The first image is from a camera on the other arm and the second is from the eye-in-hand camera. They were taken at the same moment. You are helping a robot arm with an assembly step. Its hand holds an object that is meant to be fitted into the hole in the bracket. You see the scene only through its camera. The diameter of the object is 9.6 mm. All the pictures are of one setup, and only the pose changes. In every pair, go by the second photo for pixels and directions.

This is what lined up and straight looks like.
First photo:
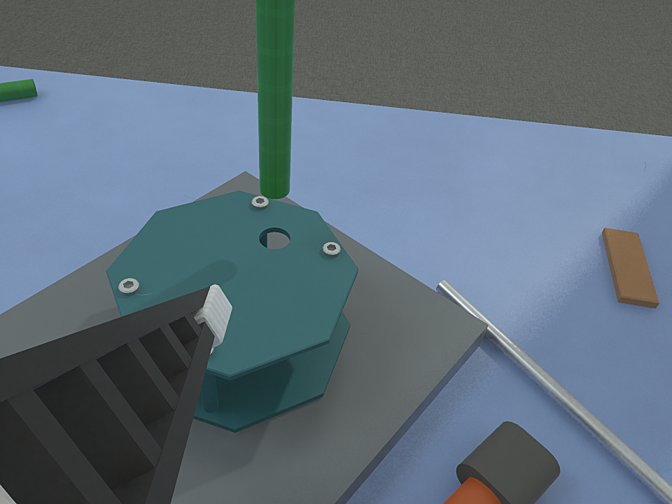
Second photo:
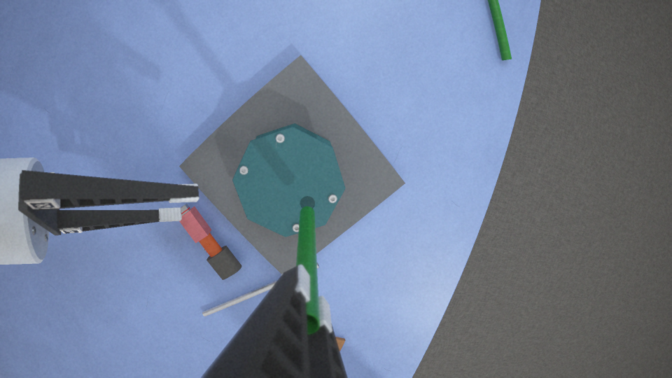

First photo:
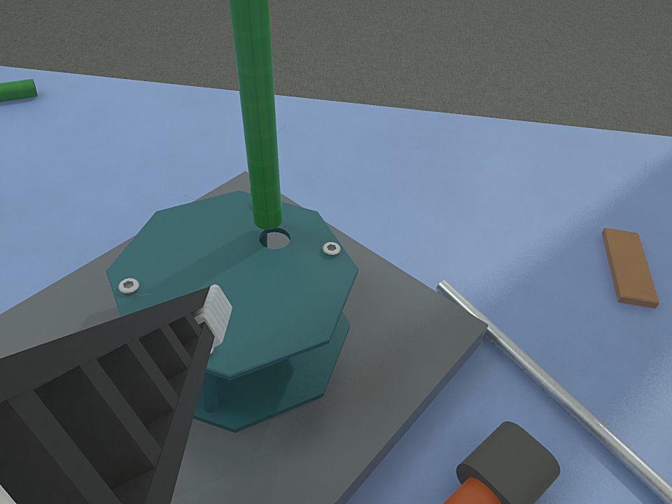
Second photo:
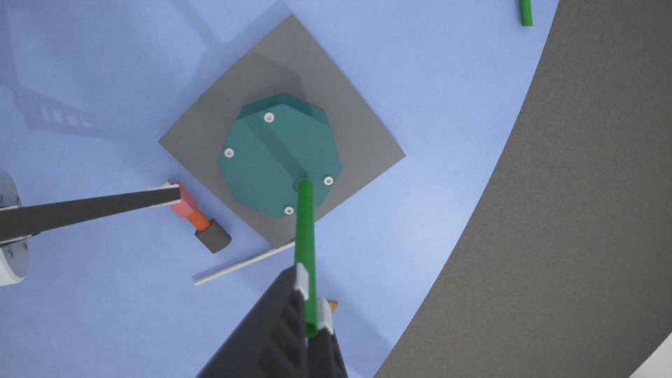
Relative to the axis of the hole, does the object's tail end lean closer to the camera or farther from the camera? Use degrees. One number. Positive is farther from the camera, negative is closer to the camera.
-3

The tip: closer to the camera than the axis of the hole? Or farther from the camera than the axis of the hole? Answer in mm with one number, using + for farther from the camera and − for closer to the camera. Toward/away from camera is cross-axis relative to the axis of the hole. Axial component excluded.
-1.9

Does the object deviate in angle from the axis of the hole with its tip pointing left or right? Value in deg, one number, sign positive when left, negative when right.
-2
